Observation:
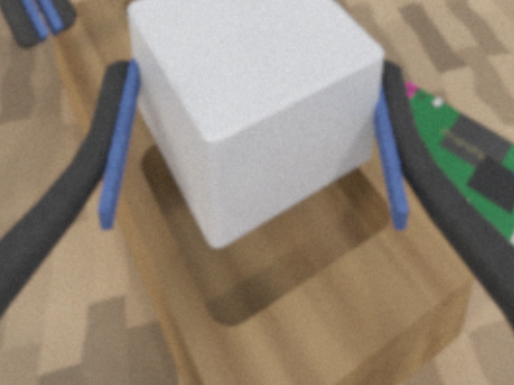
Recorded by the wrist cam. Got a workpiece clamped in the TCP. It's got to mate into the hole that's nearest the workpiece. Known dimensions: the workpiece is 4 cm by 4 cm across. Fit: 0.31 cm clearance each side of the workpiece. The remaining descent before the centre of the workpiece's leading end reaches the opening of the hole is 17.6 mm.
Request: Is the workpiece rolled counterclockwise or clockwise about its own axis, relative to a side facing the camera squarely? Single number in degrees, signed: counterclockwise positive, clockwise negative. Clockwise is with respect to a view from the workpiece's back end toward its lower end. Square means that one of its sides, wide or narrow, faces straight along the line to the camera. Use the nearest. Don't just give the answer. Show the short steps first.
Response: Across its lower end, its midline runs from (173, 169) to (319, 94)
Square to the camera, that would run from (166, 130) to (334, 129)
So it's rolled about 30° counterclockwise
So: +30

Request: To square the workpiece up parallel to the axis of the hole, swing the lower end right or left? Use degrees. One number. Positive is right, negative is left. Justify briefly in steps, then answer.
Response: Lower end at (250, 129)
30 mm back along its center line: (250, 29)
If it were straight, that would be at (250, 29)
The difference has a component of 0.1 px left
At about 4.79 px/mm, that's 0.1 / 4.79 = 0.0 mm
Its back end leans asin(0.0 / 30) = 0° that way
So: 0

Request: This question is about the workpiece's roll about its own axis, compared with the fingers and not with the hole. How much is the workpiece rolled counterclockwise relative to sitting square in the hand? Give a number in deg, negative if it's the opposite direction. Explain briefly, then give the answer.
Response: Across its lower end, its midline runs from (173, 169) to (319, 94)
Square in the fingers, that would run from (166, 129) to (335, 129)
So it's rolled about 31° counterclockwise
So: +31

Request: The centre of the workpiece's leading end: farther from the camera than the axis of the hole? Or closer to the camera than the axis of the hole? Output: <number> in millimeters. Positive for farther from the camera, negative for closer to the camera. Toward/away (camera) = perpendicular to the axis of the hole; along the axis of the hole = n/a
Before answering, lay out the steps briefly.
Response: Lower end at (250, 129), hole at (260, 184)
Gap along the axis ≈ 17.6 mm
Pushed straight in, it lands at (250, 180)
Its miss has a component of 4.1 px farther from the camera
Scale that way ≈ 3.93 px/mm
Offset = 4.1 / 3.93 = 1.0 mm
So: +1.0

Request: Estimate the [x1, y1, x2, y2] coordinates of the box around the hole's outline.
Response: [133, 79, 400, 338]

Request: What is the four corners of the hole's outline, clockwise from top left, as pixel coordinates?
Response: (133, 154), (288, 79), (400, 218), (220, 338)

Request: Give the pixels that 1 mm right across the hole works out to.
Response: 4.2

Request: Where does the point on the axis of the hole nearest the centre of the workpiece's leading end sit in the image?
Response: (261, 133)

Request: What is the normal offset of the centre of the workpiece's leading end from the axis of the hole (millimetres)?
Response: 2.6 mm
